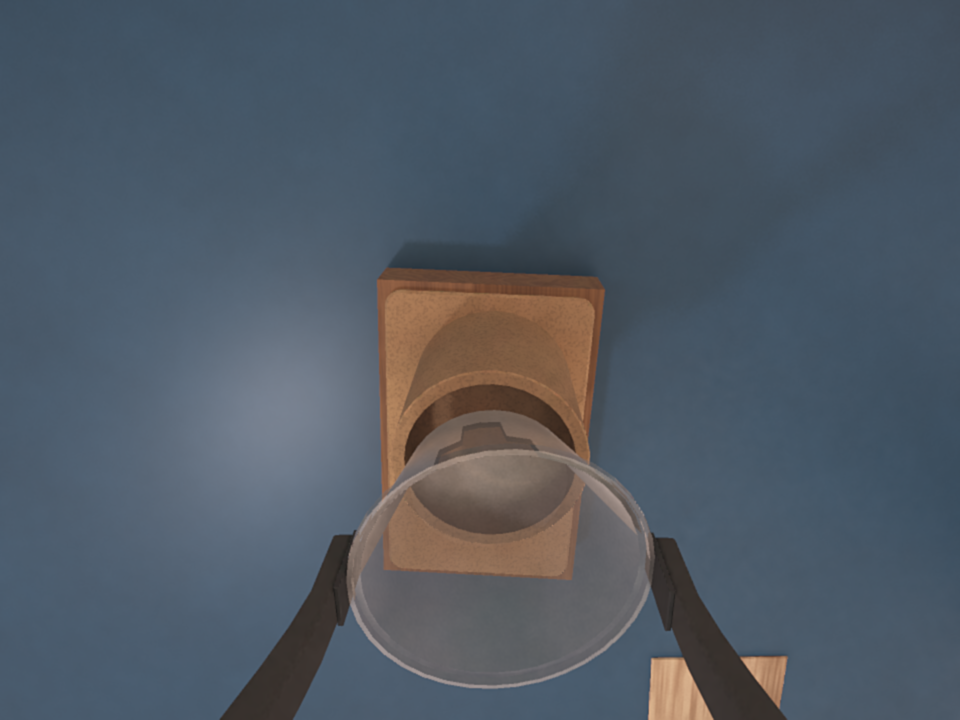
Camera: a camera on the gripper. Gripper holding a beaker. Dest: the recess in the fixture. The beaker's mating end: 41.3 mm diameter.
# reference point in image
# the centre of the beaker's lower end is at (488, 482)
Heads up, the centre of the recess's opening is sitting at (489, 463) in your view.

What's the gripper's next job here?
Swing the beaker's back end 6° to the left and 3° nearer to the camera, pivoting on its leading end. Shift the beaker 2.7 mm nearer to the camera. Then slide it straight in.
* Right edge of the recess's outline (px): (576, 466)
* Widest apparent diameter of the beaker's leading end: 165 px
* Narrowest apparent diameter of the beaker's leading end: 136 px
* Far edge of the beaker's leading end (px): (486, 547)
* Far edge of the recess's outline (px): (487, 534)
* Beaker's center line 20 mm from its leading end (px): (496, 536)
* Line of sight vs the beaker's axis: 36°
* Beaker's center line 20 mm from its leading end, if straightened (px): (487, 532)
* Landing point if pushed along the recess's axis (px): (489, 472)
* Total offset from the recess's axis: 2.7 mm
